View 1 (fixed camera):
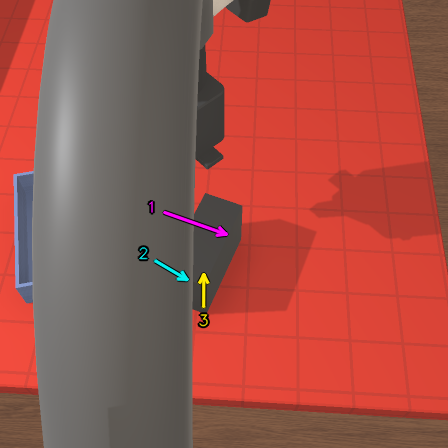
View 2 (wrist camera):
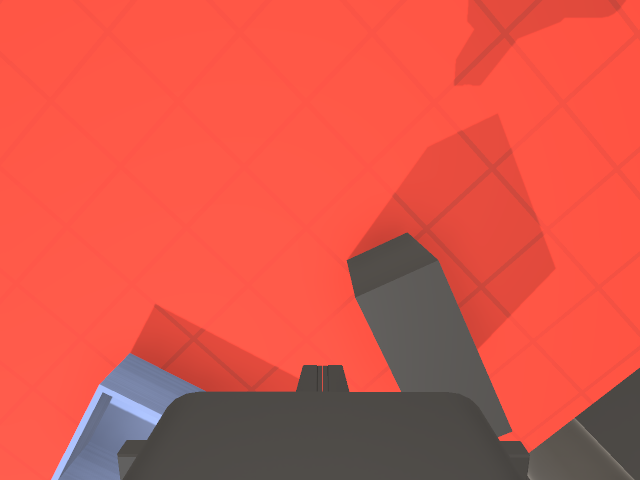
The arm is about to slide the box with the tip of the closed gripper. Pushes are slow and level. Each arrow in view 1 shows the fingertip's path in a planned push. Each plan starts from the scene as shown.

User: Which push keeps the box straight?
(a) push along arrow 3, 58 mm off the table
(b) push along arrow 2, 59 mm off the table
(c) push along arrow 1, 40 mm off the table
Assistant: (a)
